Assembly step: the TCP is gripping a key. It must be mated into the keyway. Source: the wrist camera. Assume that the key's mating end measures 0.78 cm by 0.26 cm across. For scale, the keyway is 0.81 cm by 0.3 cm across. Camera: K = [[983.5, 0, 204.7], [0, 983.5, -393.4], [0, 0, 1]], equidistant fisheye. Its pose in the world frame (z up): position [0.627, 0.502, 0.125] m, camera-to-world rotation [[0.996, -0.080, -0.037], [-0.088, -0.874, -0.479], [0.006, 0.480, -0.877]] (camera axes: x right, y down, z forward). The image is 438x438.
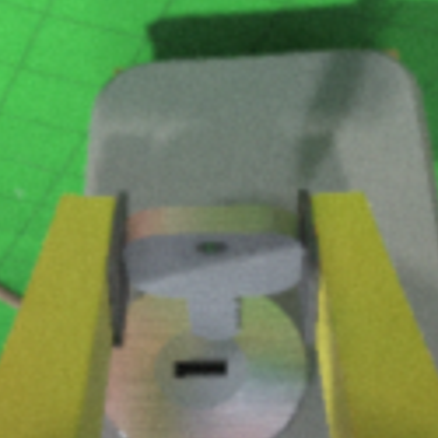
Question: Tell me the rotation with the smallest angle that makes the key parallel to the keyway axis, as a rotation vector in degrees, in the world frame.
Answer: [0, 0, 3]

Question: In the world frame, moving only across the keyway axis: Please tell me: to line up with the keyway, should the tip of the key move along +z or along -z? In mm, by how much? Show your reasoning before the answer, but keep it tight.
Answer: Move right ≈ -4.2 mm, along [0.97, 0.00, -0.23]
Move farther from the camera ≈ -4.0 mm, along [-0.23, 0.00, -0.97]
z: -4.2 × -0.23 + -4.0 × -0.97 = 4.8 mm
Answer: +z, 4.8 mm

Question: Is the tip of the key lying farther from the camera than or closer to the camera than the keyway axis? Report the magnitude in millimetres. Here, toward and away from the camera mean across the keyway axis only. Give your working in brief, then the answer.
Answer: Tip at [219, 331], keyway at [200, 368]
Gap along the axis ≈ 3.8 mm
Pushed straight in, it lands at [221, 339]
Its miss has a component of 23.5 px farther from the camera
Scale that way ≈ 5.84 px/mm
Offset = 23.5 / 5.84 = 4.0 mm
Answer: farther, 4.0 mm

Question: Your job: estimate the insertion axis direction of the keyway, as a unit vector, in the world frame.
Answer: [0.00, -1.00, 0.00]

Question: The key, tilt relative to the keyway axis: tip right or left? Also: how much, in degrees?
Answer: left, 3°

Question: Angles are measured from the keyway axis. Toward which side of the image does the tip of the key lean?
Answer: Left

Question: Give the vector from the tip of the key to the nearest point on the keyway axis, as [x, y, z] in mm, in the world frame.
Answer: [-3.1, 0.0, 4.9]
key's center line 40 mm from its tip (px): [211, 224]
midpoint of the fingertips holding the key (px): [213, 231]
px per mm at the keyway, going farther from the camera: 5.9
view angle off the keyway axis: 18°
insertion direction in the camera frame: [0.08, 0.87, 0.48]
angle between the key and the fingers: 62°
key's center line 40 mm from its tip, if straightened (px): [193, 226]
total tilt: 3°
